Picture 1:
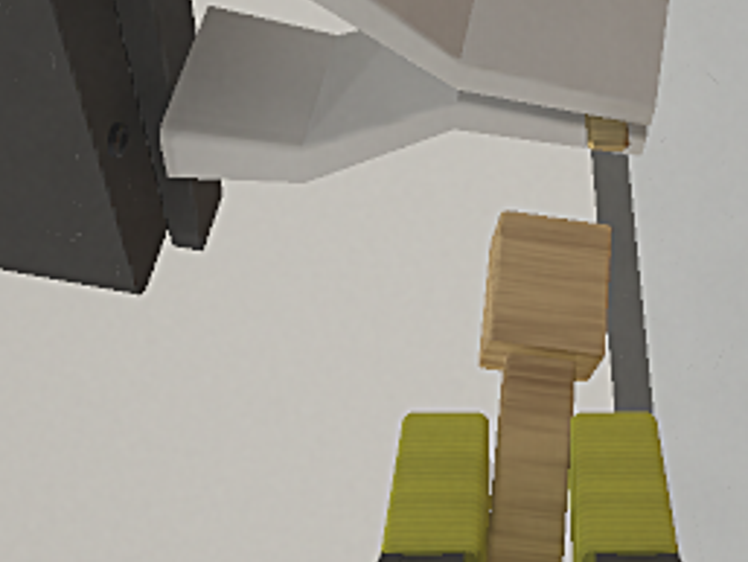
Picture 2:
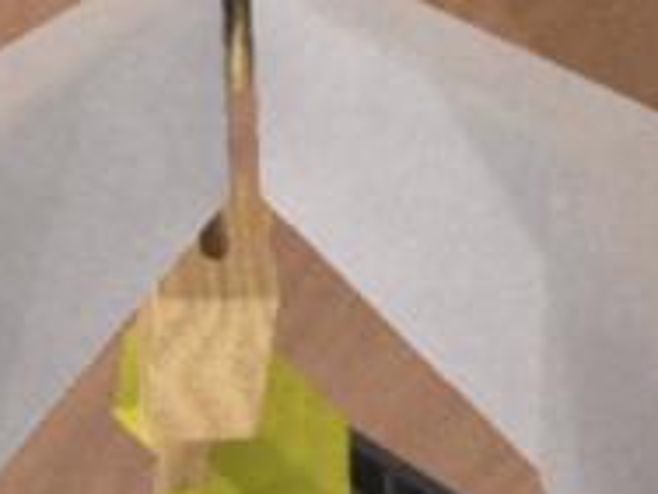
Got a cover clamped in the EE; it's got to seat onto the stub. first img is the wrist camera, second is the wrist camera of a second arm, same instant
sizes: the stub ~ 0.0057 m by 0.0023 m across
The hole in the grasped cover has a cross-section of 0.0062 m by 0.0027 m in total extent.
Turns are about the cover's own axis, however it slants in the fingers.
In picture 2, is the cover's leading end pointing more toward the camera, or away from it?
toward
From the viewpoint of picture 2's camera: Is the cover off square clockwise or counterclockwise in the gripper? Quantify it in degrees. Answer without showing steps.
10° counterclockwise
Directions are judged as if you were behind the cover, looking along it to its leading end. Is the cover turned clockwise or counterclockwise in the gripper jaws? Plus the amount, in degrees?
10° clockwise
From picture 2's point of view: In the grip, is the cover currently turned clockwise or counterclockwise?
counterclockwise
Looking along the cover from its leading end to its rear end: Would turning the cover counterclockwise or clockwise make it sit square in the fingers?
clockwise
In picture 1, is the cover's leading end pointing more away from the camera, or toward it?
away
